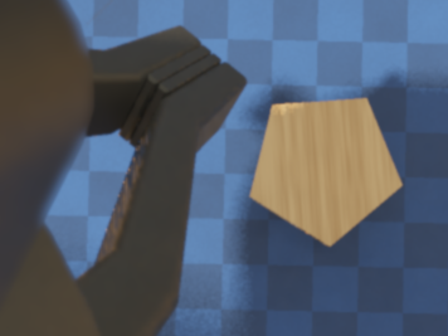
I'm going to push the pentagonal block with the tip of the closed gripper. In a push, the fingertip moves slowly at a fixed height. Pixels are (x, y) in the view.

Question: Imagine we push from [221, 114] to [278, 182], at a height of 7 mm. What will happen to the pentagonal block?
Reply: It slides, and turns counterclockwise by about 20° (seen from above).
